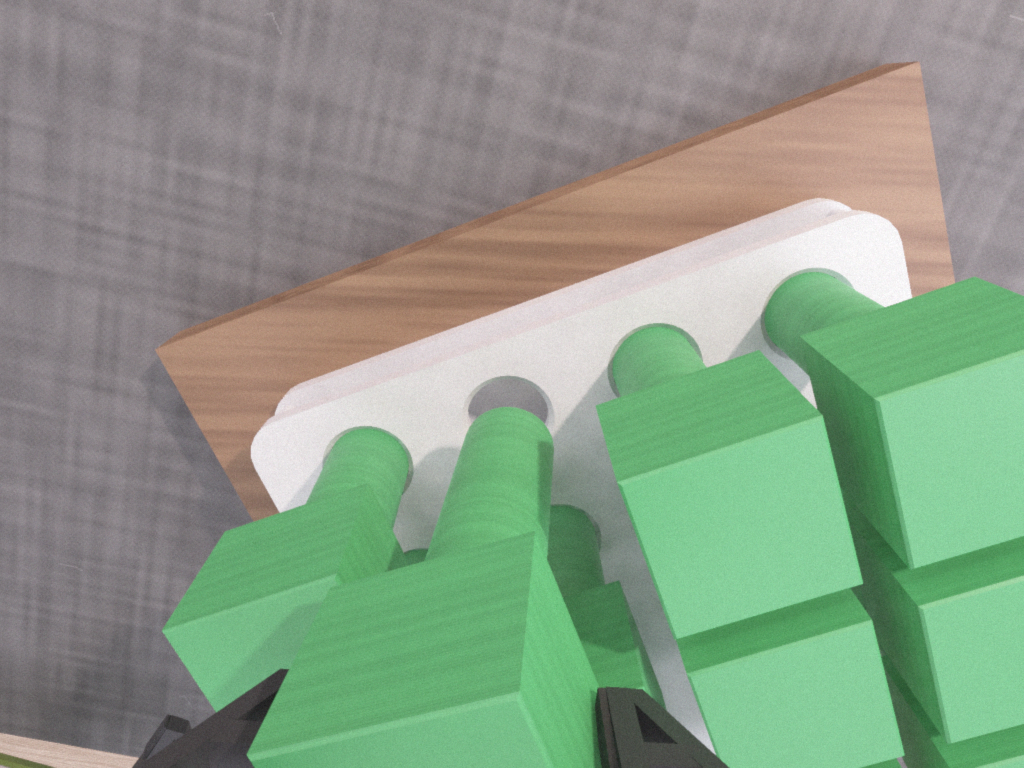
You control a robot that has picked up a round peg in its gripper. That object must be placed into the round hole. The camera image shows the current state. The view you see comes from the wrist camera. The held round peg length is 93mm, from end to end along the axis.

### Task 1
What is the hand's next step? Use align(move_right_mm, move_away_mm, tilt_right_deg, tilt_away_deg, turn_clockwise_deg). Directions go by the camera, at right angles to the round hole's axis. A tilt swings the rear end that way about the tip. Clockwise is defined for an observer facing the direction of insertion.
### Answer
align(-0.1, 1.4, 5, 0, 0)
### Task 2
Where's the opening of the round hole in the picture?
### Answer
(508, 419)
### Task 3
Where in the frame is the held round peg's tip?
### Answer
(508, 448)
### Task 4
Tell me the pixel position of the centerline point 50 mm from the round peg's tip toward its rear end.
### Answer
(482, 585)
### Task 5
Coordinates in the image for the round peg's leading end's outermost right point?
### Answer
(553, 450)
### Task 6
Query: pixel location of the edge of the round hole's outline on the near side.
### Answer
(507, 380)
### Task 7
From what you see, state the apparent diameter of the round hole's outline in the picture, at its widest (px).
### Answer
82 px
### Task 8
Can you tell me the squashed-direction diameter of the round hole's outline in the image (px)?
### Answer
75 px
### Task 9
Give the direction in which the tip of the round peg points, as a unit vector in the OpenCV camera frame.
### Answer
[0.08, -0.36, 0.93]
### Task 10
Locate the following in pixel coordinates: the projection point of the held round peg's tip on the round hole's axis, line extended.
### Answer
(508, 454)
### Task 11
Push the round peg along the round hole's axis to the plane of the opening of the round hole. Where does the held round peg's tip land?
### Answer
(508, 413)
